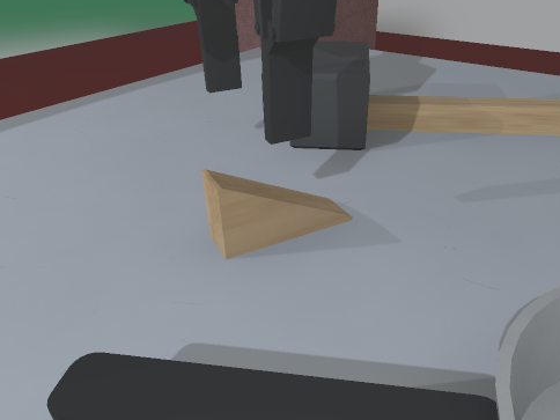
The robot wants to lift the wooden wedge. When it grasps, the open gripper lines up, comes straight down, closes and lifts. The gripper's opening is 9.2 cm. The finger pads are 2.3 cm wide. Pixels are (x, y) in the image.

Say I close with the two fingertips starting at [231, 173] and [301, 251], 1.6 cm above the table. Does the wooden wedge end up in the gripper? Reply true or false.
true
